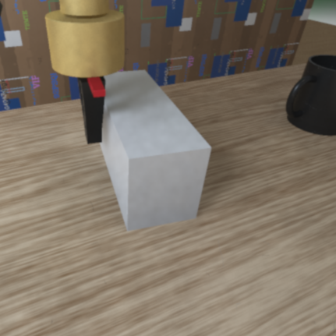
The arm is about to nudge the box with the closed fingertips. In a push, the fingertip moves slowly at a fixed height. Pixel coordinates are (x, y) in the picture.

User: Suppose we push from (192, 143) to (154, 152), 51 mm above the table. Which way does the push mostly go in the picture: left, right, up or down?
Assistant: left

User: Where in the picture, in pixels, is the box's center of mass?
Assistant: (137, 136)

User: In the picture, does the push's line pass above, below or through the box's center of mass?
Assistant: Below it

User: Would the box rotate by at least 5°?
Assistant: Yes.
